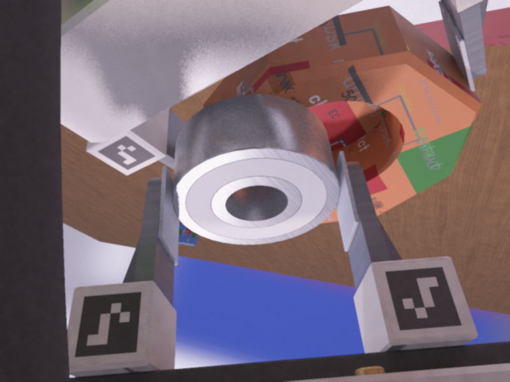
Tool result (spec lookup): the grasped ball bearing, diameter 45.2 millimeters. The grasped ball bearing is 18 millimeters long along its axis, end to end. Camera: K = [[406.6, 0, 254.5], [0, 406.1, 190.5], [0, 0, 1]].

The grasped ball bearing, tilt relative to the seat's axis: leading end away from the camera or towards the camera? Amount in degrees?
3° away
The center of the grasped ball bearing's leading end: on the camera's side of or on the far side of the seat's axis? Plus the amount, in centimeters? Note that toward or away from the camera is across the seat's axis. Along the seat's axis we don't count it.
0.85 cm to the camera's side
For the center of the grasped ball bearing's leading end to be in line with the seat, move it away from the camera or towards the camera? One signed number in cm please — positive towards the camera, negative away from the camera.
-0.85
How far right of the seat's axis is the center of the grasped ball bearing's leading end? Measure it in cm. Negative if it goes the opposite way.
-2.27
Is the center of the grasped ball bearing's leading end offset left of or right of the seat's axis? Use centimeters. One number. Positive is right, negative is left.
-2.27
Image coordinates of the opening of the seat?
(328, 155)
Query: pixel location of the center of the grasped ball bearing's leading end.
(252, 153)
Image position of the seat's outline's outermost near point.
(327, 102)
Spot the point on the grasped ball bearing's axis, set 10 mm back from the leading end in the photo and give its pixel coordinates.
(254, 180)
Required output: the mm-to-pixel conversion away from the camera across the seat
1.9
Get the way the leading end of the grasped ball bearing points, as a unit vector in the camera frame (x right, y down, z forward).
[-0.06, -0.80, 0.59]
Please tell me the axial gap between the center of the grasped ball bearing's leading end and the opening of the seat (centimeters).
0.15
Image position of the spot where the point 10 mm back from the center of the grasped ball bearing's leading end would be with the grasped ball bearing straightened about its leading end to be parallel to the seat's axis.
(254, 181)
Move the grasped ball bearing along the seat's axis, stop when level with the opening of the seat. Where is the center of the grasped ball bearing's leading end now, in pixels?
(252, 149)
